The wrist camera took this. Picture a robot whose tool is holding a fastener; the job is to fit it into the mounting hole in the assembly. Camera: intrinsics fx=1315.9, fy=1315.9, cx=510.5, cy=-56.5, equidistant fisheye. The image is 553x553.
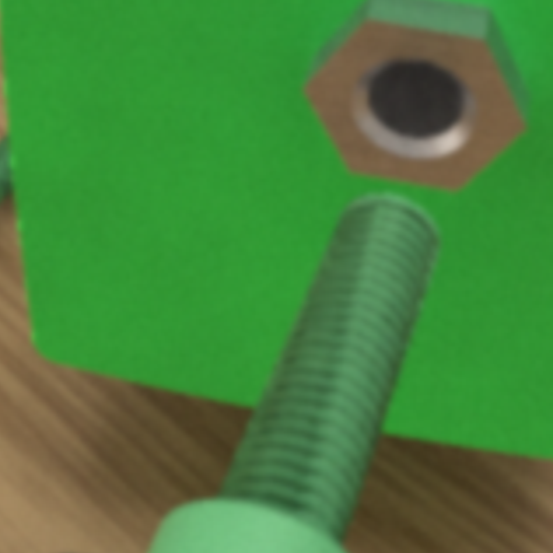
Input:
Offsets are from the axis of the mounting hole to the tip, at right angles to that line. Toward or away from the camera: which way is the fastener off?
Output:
Toward the camera
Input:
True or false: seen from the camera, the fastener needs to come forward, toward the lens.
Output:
False
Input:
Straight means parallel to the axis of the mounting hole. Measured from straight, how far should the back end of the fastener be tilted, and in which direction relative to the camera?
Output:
2.1°, away from the camera
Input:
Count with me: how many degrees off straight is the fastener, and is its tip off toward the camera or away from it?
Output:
2.1 degrees, away from the camera.
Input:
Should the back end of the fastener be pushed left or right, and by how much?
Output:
Right, 5.7°
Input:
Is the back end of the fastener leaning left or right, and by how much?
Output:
Left, 5.7°
